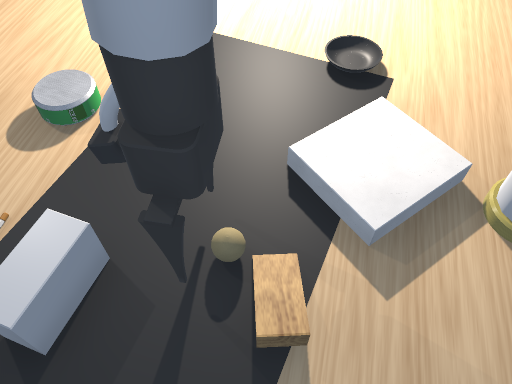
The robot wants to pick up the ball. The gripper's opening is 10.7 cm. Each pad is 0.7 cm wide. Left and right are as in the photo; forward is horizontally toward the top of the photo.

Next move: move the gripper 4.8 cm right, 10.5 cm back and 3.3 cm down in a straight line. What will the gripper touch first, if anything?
The ball
